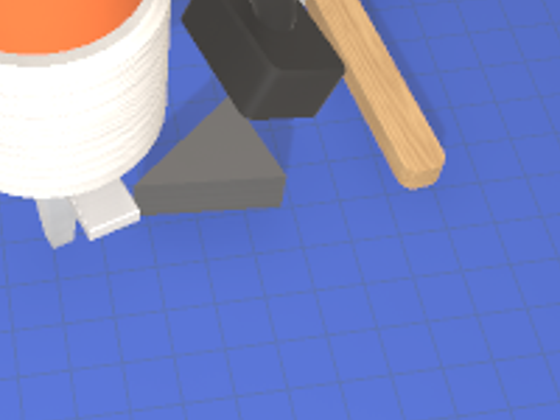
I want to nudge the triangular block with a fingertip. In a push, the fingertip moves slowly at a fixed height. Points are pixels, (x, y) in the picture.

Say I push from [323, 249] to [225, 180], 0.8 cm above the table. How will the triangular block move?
It slides, and turns counterclockwise by about 20° (seen from above).
